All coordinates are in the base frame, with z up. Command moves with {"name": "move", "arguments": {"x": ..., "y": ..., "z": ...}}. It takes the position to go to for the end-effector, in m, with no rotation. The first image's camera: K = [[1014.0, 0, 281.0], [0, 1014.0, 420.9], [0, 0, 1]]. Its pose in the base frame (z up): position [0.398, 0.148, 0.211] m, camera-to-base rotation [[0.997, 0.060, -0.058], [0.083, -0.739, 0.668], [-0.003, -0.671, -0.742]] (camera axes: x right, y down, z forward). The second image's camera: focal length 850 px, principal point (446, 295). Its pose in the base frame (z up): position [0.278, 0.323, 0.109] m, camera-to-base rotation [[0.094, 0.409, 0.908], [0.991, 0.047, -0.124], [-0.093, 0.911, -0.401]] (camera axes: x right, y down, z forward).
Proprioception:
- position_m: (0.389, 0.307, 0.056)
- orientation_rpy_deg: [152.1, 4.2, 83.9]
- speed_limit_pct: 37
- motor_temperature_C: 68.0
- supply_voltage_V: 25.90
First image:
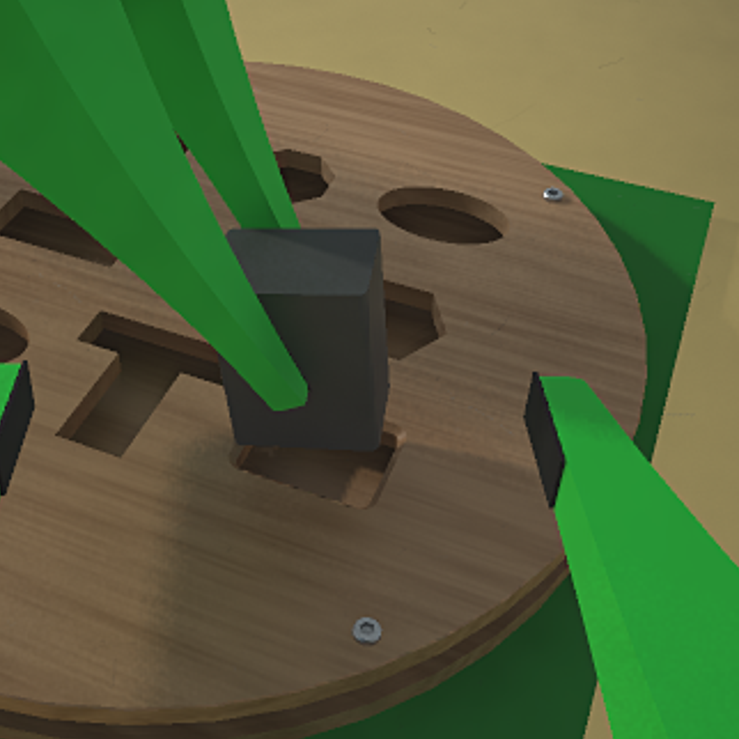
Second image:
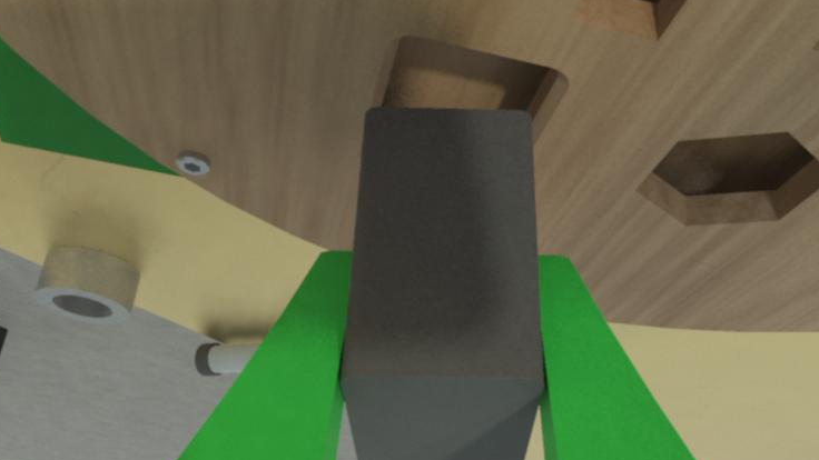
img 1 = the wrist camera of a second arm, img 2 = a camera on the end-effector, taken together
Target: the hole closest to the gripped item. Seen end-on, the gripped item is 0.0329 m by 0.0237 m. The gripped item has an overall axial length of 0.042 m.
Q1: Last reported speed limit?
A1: 37%
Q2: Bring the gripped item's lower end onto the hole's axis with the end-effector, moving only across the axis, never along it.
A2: {"name": "move", "arguments": {"x": 0.390, "y": 0.307, "z": 0.056}}
